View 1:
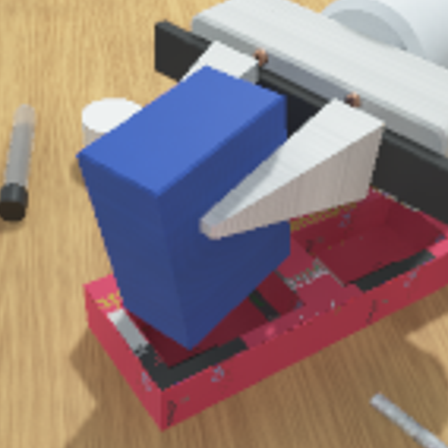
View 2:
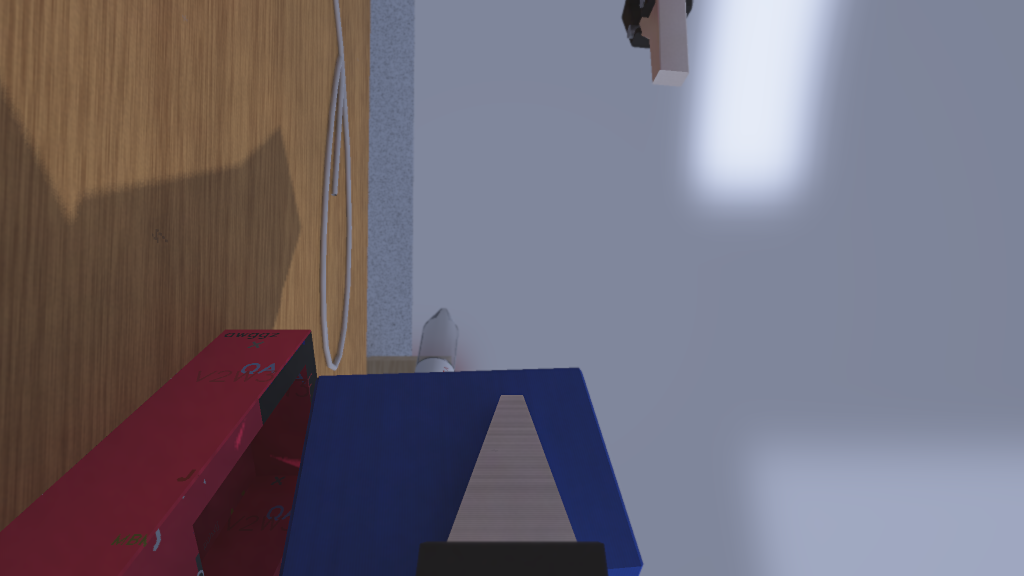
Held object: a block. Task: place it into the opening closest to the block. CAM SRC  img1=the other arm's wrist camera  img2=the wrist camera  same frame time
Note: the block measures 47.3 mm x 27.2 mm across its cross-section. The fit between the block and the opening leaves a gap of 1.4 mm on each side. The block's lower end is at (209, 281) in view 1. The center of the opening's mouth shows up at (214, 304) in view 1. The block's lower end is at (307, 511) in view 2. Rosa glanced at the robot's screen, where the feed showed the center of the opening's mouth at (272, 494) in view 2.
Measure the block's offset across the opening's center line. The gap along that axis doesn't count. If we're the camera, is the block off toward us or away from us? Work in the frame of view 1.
away from us

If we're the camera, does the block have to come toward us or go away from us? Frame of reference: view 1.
toward us

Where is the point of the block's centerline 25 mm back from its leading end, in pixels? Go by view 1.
(199, 222)

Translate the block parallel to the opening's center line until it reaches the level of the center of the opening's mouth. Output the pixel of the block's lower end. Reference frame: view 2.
(275, 511)

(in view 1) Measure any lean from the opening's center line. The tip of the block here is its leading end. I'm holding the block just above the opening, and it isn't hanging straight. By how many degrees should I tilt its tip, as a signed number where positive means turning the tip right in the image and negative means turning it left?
-8°

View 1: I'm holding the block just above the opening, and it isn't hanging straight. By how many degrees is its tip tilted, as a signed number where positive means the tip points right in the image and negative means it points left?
8°

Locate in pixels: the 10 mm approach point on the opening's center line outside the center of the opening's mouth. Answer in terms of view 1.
(216, 281)

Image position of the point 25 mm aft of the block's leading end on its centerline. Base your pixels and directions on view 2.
(436, 503)

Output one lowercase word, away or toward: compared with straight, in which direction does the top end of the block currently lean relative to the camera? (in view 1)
toward

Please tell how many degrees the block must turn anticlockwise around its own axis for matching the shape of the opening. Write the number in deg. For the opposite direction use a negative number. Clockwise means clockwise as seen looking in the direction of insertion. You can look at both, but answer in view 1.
-16

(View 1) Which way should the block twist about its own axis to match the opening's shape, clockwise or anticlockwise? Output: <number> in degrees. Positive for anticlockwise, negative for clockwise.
-16

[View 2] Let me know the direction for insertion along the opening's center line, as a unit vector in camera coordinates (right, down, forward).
[-1.00, 0.00, 0.00]

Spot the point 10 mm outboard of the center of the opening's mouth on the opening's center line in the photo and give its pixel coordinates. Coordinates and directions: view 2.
(324, 494)

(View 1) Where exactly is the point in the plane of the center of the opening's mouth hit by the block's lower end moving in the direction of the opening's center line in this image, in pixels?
(208, 295)

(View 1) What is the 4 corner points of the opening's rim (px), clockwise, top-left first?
(120, 303), (253, 249), (306, 304), (169, 369)

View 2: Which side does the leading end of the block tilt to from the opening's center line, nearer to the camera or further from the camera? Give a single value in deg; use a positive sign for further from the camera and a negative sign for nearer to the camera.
-8

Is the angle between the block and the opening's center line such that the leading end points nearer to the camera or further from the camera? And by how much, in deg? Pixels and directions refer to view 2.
Nearer, 8 degrees

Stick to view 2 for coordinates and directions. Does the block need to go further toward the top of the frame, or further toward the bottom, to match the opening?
Further toward the top

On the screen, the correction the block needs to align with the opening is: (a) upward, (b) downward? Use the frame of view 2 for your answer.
(a) upward
